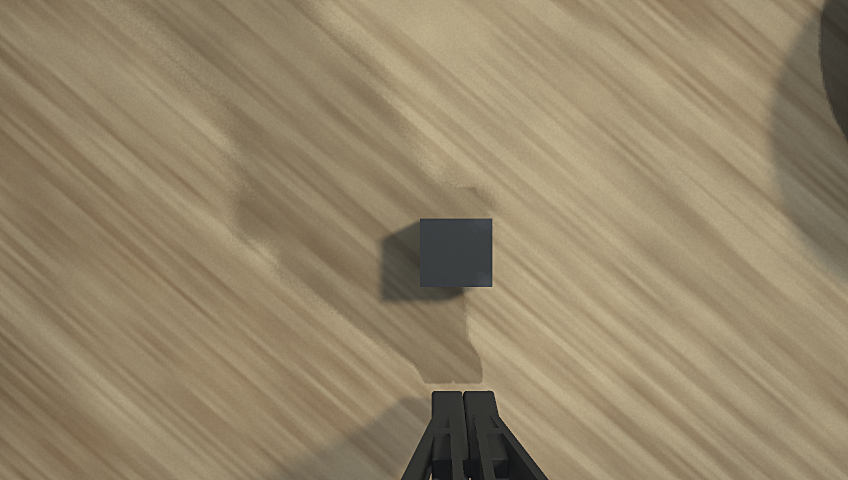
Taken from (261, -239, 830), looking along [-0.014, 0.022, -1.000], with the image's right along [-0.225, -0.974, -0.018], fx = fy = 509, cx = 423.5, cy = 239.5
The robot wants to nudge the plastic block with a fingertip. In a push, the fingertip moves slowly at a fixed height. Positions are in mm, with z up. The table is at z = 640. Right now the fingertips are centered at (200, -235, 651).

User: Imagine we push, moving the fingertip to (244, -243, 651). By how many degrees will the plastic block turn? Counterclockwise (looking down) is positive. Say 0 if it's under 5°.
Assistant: 0
